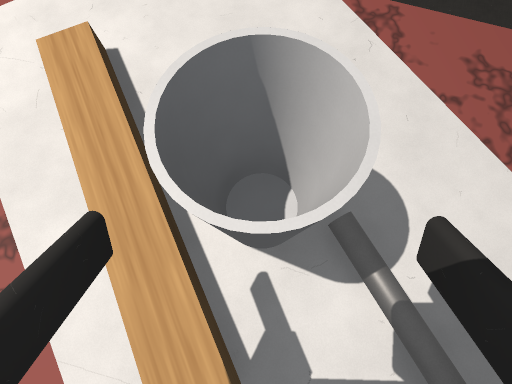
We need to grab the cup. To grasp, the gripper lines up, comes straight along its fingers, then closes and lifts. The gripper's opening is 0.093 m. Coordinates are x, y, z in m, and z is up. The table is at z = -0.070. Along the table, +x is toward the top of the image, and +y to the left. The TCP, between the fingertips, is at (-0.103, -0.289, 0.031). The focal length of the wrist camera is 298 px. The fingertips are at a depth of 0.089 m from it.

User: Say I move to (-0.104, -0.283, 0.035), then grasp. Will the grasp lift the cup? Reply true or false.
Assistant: false

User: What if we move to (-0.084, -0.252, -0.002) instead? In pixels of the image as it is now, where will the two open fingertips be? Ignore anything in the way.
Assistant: (68, 205) and (284, 208)

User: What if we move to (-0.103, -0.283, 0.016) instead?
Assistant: (112, 242) and (380, 247)

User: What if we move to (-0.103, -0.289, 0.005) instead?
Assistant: (141, 247) and (386, 252)

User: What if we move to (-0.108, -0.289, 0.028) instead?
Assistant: (111, 250) and (418, 256)

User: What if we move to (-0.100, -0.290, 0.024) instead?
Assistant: (123, 226) and (410, 231)

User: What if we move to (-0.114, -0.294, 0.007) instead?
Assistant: (148, 274) and (405, 279)

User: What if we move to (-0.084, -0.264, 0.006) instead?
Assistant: (86, 198) and (317, 201)

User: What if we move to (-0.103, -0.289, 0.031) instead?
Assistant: (109, 234) and (419, 240)
